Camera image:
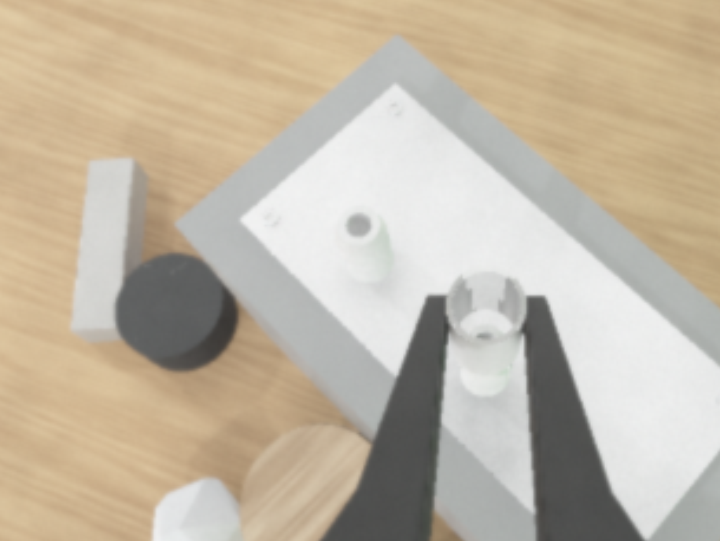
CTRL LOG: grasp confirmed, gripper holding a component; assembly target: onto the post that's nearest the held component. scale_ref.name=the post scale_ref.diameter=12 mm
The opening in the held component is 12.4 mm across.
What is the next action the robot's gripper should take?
It's lined up and straight, so slide it straight on.

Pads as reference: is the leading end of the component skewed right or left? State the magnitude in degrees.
0 degrees
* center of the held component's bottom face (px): (485, 339)
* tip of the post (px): (485, 346)
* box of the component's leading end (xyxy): [450, 304, 521, 375]
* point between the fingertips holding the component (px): (486, 314)
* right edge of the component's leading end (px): (521, 339)
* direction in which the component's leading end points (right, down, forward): [-0.01, 0.43, 0.90]
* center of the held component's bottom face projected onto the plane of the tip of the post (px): (485, 346)
